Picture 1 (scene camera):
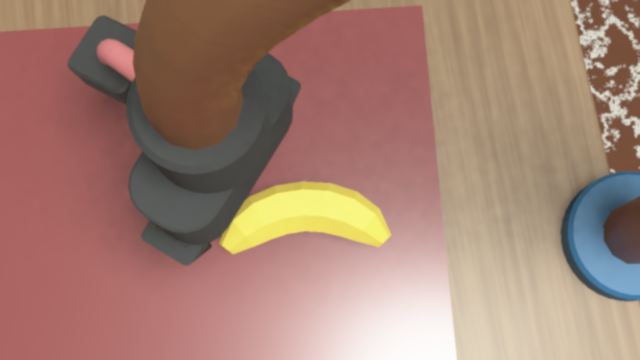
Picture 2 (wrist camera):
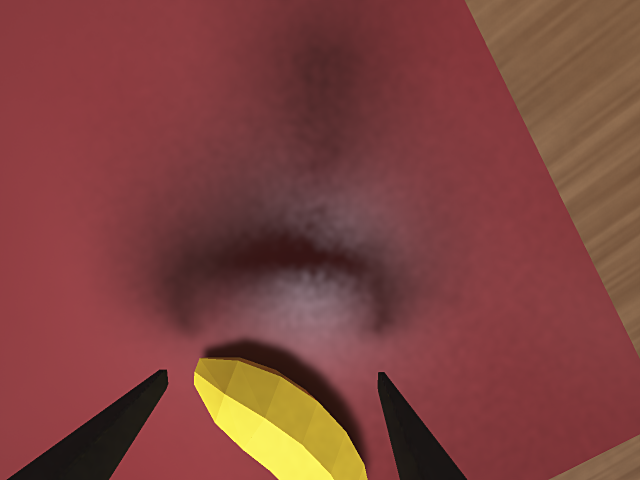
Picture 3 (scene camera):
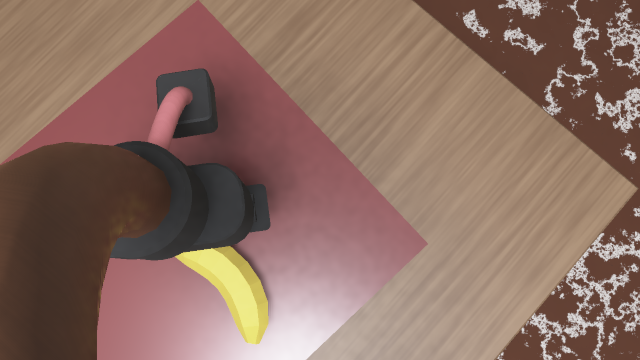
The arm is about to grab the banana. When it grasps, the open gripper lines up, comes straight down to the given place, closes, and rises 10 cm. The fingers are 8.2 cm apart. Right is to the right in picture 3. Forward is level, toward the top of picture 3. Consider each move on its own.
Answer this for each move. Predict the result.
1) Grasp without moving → The fingers miss it, and close on air.
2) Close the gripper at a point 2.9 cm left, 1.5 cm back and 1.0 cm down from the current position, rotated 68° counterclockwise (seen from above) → It slips out of the fingers as they lift.
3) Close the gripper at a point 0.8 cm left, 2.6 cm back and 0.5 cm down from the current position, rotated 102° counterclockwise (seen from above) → It slips out of the fingers as they lift.
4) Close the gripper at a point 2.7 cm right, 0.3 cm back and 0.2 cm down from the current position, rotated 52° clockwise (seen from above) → The fingers miss it, and close on air.
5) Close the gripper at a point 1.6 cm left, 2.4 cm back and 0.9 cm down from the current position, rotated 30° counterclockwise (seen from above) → It slips out of the fingers as they lift.
